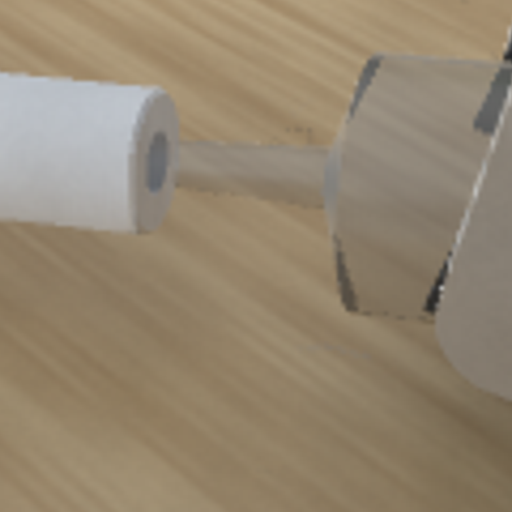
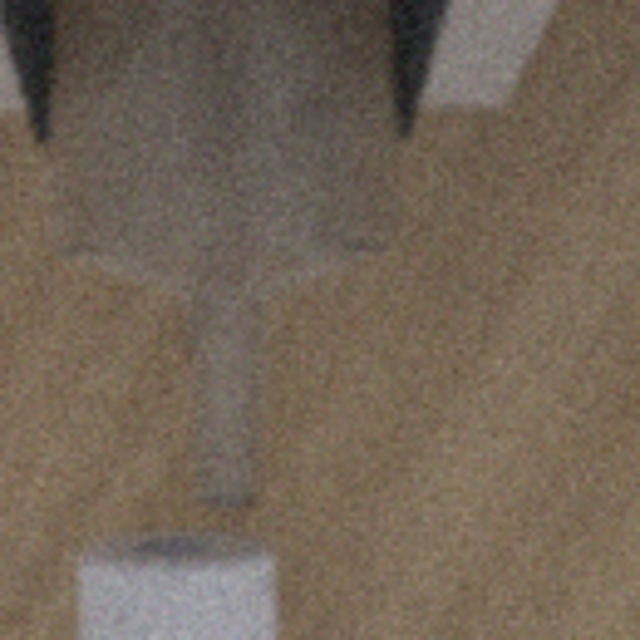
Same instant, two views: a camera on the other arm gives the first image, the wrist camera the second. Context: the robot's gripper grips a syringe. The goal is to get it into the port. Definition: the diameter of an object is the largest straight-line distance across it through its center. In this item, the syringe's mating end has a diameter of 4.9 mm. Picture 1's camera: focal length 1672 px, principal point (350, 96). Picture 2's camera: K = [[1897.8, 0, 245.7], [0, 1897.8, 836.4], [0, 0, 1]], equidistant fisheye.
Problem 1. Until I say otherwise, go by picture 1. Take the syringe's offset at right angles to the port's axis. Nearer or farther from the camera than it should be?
nearer
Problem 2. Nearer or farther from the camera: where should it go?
farther
